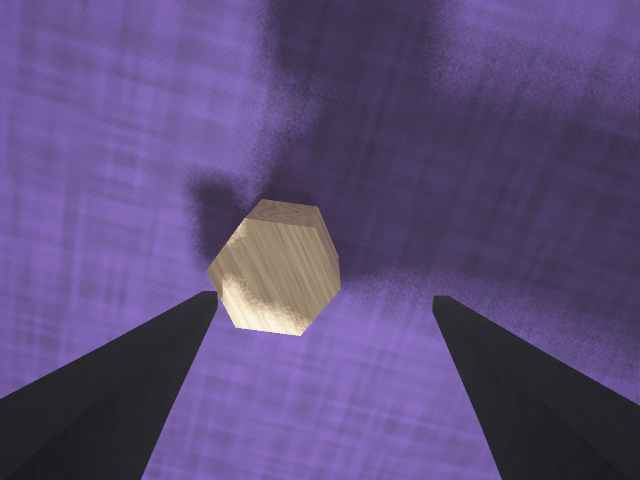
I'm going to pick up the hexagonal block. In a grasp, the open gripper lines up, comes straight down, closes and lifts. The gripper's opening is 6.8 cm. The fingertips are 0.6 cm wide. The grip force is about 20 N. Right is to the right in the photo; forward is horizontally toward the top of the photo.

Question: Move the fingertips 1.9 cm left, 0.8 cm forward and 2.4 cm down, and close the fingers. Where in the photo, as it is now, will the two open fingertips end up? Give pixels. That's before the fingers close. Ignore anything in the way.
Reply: (183, 251) and (365, 254)

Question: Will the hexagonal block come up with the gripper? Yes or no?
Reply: Yes

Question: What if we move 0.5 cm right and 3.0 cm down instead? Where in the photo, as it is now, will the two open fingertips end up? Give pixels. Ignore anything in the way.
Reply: (252, 265) and (426, 268)

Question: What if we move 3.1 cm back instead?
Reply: (224, 382) and (425, 387)

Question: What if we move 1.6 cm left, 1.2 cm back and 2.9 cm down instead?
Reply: (199, 294) and (370, 297)

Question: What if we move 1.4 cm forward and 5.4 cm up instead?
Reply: (123, 360) and (526, 369)

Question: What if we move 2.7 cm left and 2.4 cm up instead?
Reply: (89, 337) and (352, 342)

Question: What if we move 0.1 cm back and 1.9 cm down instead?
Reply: (232, 277) and (418, 281)
